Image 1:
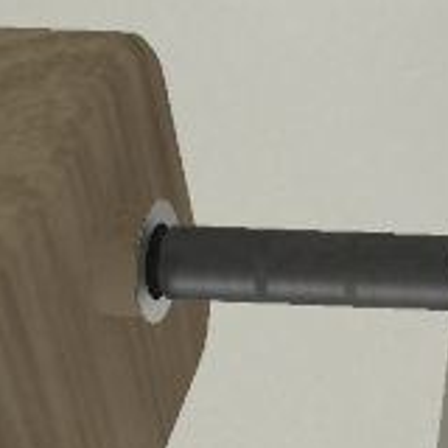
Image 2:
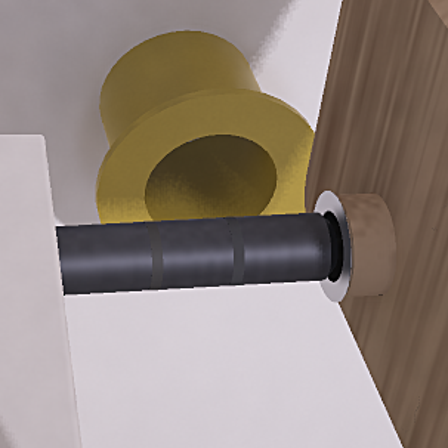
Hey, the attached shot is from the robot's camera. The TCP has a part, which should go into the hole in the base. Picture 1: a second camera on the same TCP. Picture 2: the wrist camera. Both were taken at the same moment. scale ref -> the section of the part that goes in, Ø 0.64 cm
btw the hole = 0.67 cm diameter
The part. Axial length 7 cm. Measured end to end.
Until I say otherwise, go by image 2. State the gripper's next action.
It's lined up and straight, so slide it straight in.
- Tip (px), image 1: (160, 261)
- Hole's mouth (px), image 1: (158, 261)
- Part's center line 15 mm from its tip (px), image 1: (335, 268)
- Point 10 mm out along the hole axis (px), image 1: (275, 266)
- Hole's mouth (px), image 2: (331, 246)
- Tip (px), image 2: (329, 245)
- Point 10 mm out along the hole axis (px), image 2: (226, 251)
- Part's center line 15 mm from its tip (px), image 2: (171, 254)
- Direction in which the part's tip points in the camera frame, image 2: [1.00, -0.05, 0.07]
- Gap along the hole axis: 0.2 mm
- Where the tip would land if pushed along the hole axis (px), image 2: (331, 245)
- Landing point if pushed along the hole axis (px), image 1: (158, 261)
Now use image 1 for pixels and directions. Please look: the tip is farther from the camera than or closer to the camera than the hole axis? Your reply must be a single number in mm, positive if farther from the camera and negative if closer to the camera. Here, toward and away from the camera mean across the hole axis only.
0.1
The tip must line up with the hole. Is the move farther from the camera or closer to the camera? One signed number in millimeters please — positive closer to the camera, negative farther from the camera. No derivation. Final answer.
0.1
